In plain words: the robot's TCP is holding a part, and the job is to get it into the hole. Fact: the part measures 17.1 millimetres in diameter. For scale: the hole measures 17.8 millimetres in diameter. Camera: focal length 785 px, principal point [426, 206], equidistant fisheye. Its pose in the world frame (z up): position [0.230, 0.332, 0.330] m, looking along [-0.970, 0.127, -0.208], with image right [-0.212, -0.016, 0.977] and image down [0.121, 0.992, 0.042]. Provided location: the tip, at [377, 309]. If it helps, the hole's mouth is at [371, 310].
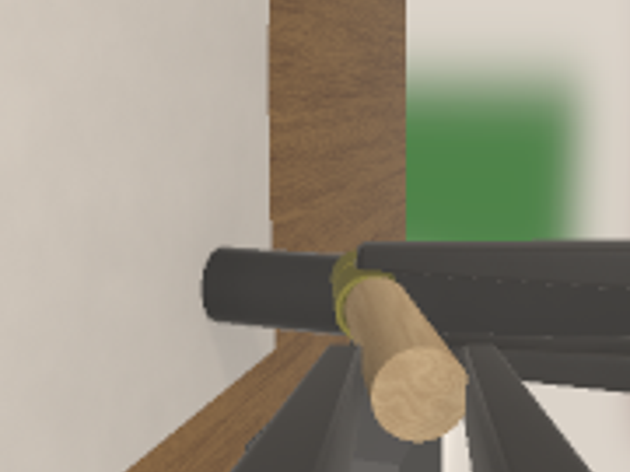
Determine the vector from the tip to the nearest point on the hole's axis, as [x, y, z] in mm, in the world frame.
[0.0, 6.3, 0.0]
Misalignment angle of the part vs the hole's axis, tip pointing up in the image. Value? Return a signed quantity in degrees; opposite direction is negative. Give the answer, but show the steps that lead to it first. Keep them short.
Tip at [377, 309]
50 mm back along its center line: [403, 360]
If it were straight, that would be at [399, 373]
The difference has a component of 12.6 px up in the image
At about 4.73 px/mm, that's 12.6 / 4.73 = 2.7 mm
Its tail end leans asin(2.7 / 50) = 3° that way, so its tip points down in the image
Final answer: -3
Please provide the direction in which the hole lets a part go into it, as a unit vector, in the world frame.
[-0.94, 0.00, -0.35]
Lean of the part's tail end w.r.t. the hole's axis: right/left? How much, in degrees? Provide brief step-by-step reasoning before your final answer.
Tip at [377, 309]
50 mm back along its center line: [403, 360]
If it were straight, that would be at [399, 373]
The difference has a component of 4.5 px right
At about 5.02 px/mm, that's 4.5 / 5.02 = 0.9 mm
Its tail end leans asin(0.9 / 50) = 1° that way, so its tip points left
Final answer: right, 1°
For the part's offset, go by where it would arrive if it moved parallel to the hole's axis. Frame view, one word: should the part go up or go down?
down
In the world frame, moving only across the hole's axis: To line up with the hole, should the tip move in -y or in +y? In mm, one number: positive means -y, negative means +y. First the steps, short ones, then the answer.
Move right ≈ -0.1 mm, along [-0.35, -0.02, 0.94]
Move down in the image ≈ 6.3 mm, along [-0.01, 1.00, 0.02]
y: -0.1 × -0.02 + 6.3 × 1.0 = 6.3 mm
Final answer: -6.3
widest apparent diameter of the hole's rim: 61 px
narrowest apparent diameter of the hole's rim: 58 px
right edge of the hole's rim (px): [401, 309]
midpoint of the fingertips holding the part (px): [411, 369]
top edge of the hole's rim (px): [370, 280]
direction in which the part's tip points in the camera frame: [-0.16, -0.07, 0.98]
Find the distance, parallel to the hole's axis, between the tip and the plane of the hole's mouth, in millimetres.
Can't tell exactly from this far: about 8 to 32 mm. A closer look would settle it.
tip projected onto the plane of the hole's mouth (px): [370, 288]
